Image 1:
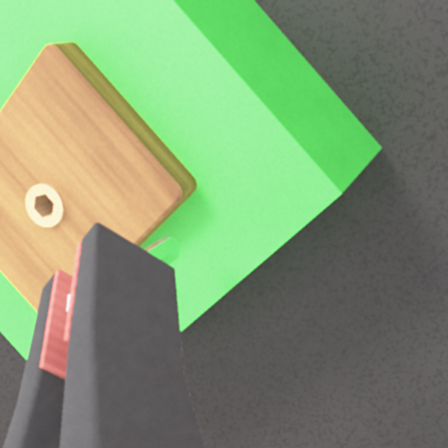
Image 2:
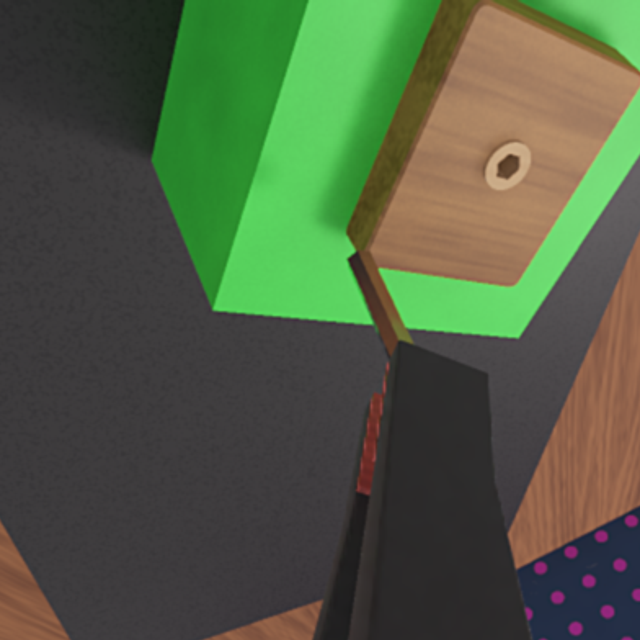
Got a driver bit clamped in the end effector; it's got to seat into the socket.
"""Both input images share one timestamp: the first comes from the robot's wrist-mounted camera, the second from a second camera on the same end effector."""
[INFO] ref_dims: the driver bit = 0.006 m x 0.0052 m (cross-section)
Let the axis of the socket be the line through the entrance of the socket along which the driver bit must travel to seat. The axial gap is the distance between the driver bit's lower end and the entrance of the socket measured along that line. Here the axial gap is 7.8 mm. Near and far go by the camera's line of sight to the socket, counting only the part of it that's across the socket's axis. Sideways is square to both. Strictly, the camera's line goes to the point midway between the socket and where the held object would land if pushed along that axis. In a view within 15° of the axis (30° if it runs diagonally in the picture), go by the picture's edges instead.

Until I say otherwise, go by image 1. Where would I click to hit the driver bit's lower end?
(170, 248)

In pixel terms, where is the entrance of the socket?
(43, 205)

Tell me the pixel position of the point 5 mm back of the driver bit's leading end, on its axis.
(163, 252)

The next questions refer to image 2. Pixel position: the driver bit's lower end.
(358, 259)

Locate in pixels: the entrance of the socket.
(508, 166)

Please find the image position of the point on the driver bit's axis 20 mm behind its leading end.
(391, 331)

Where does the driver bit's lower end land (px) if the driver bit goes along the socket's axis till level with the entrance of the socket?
(345, 236)

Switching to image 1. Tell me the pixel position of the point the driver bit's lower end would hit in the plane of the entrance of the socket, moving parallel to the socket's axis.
(182, 239)

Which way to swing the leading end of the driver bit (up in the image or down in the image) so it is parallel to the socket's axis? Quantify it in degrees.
Up, 2°

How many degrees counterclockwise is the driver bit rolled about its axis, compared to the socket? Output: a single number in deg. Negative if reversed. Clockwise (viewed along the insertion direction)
3

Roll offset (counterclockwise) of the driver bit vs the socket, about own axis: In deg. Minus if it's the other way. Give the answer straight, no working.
3

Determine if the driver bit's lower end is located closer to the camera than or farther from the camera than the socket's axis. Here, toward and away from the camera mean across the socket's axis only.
Closer

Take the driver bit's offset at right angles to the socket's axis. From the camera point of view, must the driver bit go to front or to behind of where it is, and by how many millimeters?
To behind, 31.3 mm

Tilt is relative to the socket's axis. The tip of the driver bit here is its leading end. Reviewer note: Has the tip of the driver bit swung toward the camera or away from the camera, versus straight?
The tip has swung 6° away from the camera.

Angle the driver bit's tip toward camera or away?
toward

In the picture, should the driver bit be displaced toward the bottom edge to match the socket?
No
